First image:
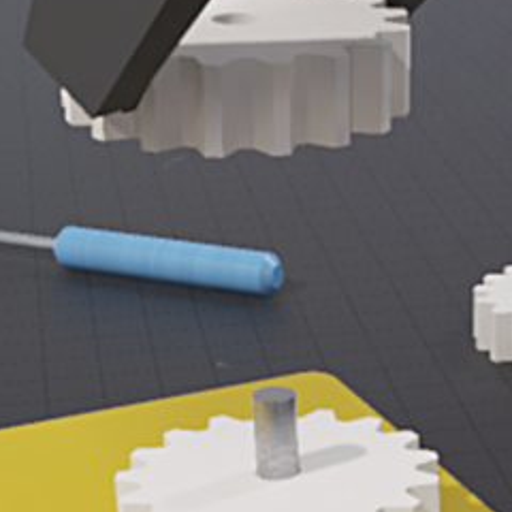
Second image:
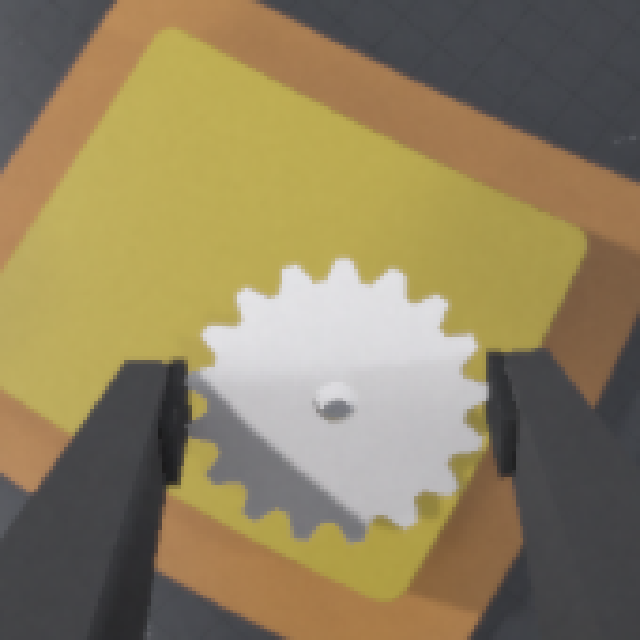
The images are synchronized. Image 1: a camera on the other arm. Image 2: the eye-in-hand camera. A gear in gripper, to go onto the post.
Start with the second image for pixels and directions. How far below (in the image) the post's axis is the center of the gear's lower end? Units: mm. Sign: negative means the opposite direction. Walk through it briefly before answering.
Leading end at (337, 398), post at (337, 415)
Gap along the axis ≈ 35.4 mm
Pushed straight on, it lands at (337, 397)
Its miss has a component of 18.2 px up in the image
Scale that way ≈ 5.62 px/mm
Offset = 18.2 / 5.62 = 3.2 mm
Answer: -3.2
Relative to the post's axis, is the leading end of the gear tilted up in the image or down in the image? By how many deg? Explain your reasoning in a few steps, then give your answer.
Leading end at (337, 398)
10 mm back along its center line: (336, 402)
If it were straight, that would be at (337, 398)
The difference has a component of 4.1 px down in the image
At about 7.23 px/mm, that's 4.1 / 7.23 = 0.6 mm
Its rear end leans asin(0.6 / 10) = 3° that way, so its leading end points up in the image
Answer: Up, 3 deg
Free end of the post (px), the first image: (273, 394)
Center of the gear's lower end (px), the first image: (237, 104)
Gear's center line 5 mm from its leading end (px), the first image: (236, 61)
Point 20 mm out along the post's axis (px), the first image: (265, 236)
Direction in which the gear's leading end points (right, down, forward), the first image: [-0.02, 0.91, 0.40]
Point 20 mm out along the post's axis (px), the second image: (337, 418)
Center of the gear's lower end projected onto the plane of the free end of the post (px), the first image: (253, 388)
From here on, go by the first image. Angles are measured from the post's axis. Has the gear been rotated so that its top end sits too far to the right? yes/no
yes
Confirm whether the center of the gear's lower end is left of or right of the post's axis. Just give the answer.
Left
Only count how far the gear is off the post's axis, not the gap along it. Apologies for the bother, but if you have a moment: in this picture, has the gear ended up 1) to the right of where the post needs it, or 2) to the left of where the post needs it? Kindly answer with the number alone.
2
